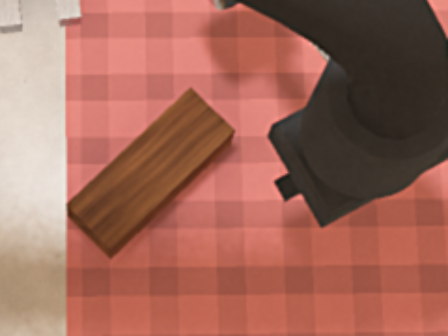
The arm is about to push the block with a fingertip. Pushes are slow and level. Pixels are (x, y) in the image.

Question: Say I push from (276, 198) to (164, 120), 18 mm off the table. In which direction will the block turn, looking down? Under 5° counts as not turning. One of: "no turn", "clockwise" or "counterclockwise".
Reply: counterclockwise
